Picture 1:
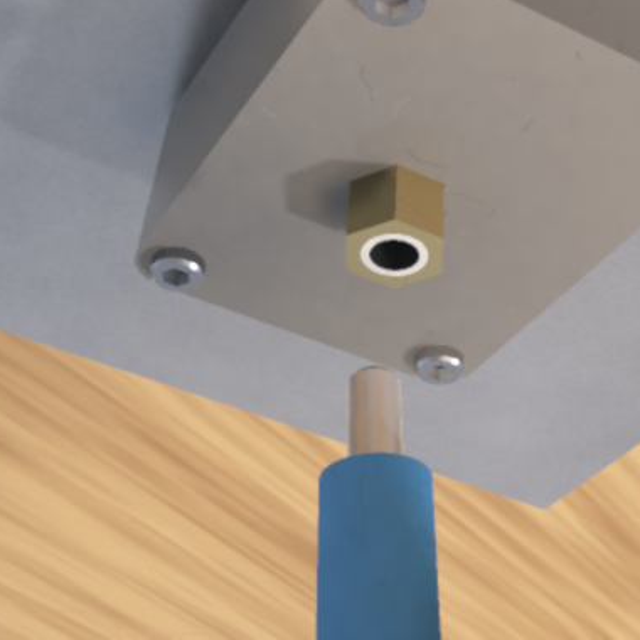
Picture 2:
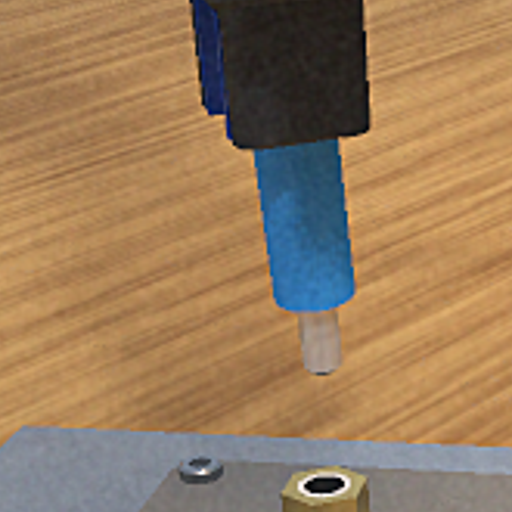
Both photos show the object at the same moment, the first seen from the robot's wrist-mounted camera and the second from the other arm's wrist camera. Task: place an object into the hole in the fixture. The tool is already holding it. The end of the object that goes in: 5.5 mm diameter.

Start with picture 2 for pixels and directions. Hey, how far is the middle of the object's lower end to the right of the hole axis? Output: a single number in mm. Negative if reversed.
1
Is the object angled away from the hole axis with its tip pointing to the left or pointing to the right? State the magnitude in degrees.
2 degrees right
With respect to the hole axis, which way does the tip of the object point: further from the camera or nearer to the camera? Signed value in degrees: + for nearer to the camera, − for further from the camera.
-4
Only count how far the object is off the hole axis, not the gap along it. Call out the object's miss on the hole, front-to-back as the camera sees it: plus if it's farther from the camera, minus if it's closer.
+2 mm
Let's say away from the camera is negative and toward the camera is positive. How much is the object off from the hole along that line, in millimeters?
-2 mm
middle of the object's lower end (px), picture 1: (373, 375)
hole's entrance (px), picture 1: (394, 255)
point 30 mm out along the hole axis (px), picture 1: (383, 509)
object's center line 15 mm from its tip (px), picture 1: (376, 520)
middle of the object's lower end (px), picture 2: (324, 368)
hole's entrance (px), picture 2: (324, 485)
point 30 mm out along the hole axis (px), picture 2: (304, 281)
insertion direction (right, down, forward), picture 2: [0.07, 0.84, 0.54]
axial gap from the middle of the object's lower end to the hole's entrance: 17 mm
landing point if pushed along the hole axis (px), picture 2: (334, 478)
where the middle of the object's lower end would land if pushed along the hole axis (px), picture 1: (381, 244)
